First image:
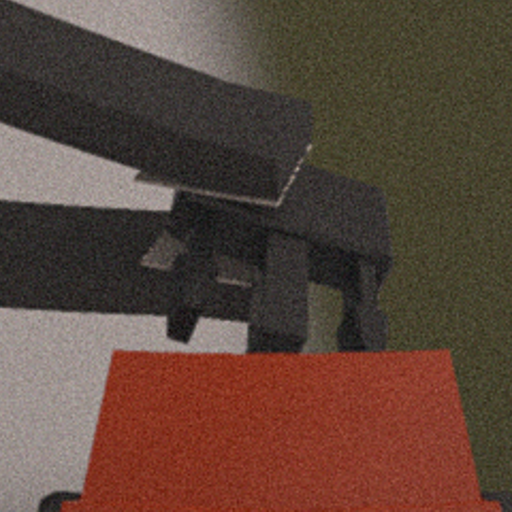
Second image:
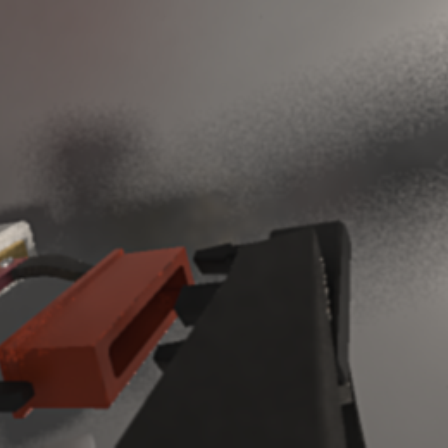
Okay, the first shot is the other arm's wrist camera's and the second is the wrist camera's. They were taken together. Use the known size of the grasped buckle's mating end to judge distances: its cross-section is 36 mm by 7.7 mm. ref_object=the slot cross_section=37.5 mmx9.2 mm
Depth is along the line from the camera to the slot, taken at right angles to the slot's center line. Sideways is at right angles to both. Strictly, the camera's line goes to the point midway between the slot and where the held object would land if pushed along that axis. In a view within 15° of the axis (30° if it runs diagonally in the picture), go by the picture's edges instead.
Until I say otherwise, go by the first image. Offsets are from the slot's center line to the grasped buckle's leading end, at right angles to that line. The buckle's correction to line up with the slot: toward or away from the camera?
Toward
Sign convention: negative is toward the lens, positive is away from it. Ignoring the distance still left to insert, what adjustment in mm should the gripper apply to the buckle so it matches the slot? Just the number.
-2.2
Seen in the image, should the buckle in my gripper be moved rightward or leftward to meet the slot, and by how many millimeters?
Rightward, 0.7 mm
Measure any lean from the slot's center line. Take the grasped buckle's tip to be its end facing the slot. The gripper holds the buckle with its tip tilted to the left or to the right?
The tip is tilted to the left.
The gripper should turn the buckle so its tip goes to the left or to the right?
So the tip goes to the right.
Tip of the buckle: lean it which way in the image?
Right
